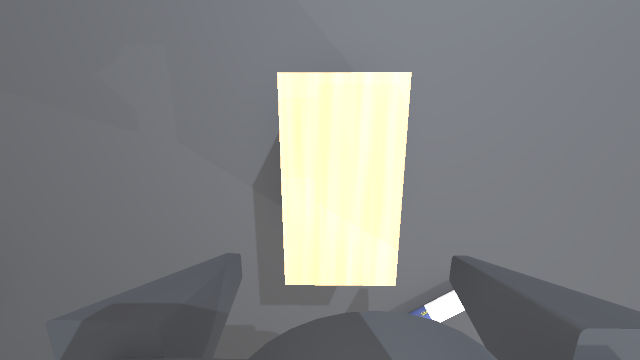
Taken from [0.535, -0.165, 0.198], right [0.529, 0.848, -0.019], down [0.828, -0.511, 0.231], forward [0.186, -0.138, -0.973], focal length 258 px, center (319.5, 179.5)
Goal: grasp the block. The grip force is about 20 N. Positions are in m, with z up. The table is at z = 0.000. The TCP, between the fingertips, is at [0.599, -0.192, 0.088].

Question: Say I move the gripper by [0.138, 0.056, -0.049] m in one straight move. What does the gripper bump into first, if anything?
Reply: The block
